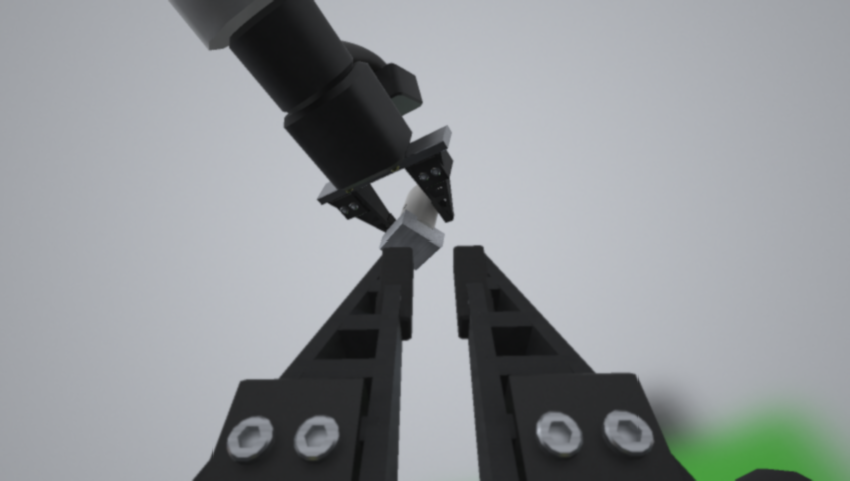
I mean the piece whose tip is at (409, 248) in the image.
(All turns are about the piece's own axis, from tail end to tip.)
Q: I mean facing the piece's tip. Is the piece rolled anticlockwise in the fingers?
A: Yes
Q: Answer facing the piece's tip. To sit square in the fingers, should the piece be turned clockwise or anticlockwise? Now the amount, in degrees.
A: Clockwise, 25°
